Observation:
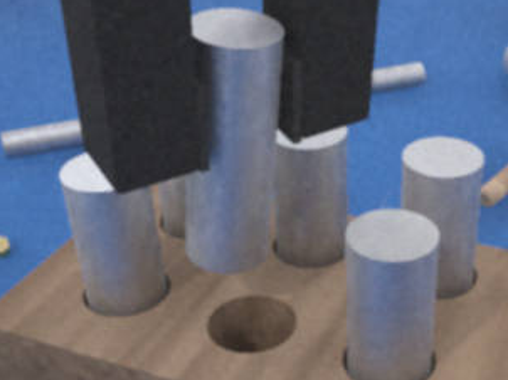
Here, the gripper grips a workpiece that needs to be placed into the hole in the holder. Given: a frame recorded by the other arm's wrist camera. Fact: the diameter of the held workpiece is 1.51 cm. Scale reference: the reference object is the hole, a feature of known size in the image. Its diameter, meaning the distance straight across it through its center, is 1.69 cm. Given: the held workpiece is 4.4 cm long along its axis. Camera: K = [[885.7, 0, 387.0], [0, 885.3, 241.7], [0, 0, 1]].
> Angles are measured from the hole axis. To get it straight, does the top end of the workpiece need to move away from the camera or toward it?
Away
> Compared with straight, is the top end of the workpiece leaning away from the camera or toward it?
Toward
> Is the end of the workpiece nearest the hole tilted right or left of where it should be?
left
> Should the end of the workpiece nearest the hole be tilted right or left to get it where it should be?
right
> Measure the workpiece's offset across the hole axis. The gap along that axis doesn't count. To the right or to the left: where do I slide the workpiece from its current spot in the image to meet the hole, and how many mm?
To the right, 3.2 mm
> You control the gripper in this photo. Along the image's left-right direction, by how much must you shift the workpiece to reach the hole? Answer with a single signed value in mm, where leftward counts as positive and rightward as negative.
-3.2 mm
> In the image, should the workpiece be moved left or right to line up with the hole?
Right
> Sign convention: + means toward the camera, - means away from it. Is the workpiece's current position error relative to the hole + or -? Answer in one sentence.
The error is -.
